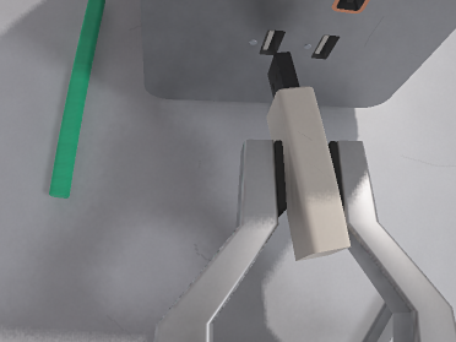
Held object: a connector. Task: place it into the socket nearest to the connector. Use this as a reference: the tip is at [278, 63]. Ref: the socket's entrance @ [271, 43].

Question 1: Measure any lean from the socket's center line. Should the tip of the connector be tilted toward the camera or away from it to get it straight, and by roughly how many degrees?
Away from the camera, 3°
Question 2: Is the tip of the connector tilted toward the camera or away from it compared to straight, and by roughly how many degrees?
Toward the camera, 3°
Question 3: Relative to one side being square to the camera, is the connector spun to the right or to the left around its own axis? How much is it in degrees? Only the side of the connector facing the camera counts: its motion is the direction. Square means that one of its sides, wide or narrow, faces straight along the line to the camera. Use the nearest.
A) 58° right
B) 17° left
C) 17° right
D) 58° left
C
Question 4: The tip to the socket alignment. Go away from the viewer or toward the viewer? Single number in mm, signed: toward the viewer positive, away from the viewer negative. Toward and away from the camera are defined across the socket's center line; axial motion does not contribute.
-0.3
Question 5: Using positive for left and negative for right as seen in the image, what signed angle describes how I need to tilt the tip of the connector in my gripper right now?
-8°
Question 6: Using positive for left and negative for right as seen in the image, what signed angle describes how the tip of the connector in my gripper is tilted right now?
8°
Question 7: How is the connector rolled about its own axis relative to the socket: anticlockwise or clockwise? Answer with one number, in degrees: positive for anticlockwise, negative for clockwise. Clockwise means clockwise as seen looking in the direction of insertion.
+4
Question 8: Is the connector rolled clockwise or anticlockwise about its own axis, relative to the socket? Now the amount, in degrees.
Anticlockwise, 4°
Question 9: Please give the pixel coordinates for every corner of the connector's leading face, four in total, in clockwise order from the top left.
[274, 52], [290, 51], [282, 72], [267, 74]
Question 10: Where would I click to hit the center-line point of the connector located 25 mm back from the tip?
[299, 147]
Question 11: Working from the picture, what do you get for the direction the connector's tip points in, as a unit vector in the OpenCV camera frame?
[-0.15, -0.95, 0.28]
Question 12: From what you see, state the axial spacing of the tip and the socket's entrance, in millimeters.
6.9 mm
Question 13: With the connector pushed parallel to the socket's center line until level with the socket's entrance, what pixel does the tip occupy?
[276, 42]
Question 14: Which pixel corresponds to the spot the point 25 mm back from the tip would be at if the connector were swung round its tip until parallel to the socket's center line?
[285, 147]
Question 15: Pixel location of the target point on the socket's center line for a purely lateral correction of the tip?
[273, 63]
